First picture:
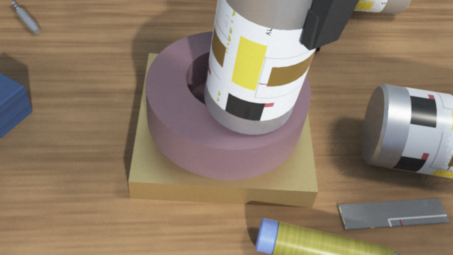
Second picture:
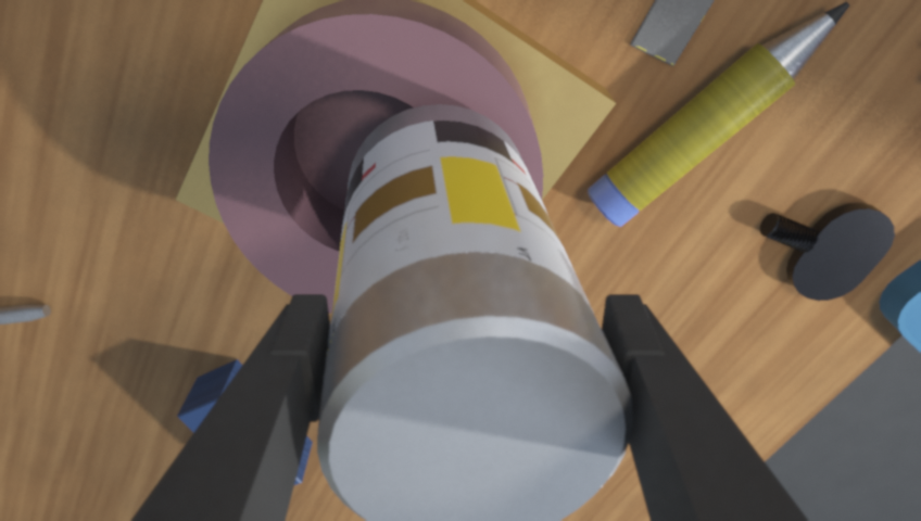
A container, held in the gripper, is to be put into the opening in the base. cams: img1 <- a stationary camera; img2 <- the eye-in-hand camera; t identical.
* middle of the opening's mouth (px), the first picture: [230, 78]
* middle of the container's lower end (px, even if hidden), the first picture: [248, 99]
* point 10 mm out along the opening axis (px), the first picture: [231, 66]
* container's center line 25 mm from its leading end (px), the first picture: [255, 70]
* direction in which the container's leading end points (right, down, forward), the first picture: [-0.13, 0.57, 0.81]
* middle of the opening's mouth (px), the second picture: [364, 179]
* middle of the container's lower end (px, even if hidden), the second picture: [437, 188]
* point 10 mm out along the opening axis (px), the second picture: [360, 193]
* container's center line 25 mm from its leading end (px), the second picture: [444, 229]
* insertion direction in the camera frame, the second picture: [0.00, -0.52, 0.86]
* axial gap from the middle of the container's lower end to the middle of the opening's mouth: 2.9 mm
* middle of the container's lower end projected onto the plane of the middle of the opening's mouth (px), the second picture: [437, 184]
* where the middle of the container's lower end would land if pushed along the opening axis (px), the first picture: [247, 103]
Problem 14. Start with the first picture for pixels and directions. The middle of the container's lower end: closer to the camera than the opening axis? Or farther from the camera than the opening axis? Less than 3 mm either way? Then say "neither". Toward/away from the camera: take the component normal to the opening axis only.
closer
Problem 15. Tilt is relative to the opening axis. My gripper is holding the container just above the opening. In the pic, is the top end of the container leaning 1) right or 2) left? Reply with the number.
1
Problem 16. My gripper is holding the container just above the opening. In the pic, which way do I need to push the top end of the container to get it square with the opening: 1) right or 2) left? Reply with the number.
2
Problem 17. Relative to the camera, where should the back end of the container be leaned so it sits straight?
Away from the camera
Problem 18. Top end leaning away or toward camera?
toward
